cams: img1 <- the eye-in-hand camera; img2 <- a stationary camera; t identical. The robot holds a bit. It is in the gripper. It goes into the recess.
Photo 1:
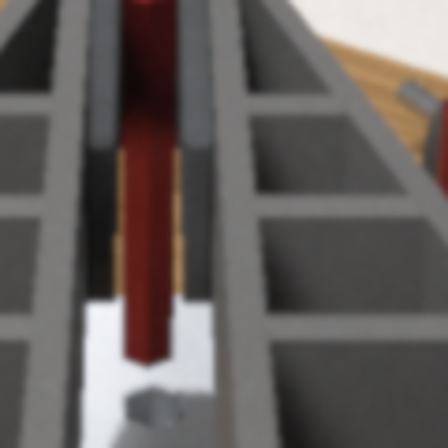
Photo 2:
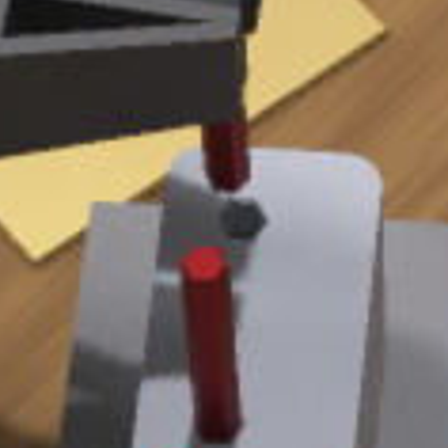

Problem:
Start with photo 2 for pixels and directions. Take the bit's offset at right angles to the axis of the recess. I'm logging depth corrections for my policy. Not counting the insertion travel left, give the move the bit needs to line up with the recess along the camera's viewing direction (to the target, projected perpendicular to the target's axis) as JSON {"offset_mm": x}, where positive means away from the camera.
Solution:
{"offset_mm": -0.9}
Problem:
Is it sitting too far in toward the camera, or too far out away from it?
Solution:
Too far out away from it
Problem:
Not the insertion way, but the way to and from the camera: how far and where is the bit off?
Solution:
0.9 mm too far from the camera
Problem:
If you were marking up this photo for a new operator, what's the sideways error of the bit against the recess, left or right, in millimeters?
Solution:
Left, 1.3 mm
